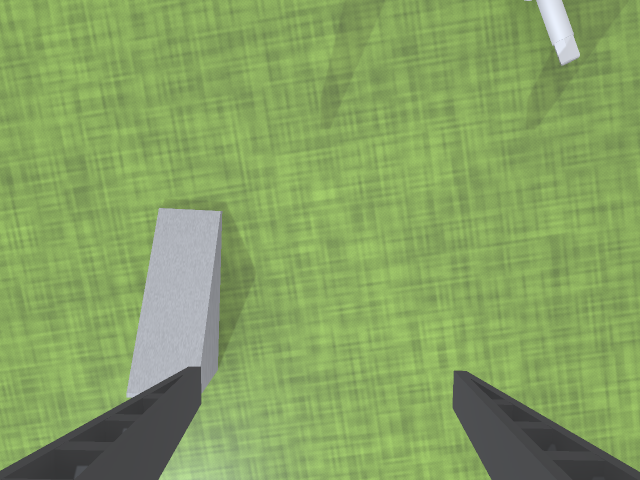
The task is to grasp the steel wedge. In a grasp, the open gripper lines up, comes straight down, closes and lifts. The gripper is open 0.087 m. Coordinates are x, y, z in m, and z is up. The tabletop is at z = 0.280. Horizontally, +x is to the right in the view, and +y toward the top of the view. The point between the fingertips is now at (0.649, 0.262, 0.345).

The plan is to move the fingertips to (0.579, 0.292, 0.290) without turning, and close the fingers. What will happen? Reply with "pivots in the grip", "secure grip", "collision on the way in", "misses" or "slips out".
secure grip

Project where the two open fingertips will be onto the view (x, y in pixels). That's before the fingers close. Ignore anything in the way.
(93, 271) and (271, 273)

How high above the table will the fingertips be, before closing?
0.010 m

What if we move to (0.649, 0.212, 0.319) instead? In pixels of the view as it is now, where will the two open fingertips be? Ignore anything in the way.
(224, 468) and (429, 472)

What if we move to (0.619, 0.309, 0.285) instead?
(178, 235) and (353, 237)

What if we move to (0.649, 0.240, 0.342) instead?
(205, 437) and (448, 442)

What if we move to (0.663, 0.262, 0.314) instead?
(258, 351) and (462, 354)
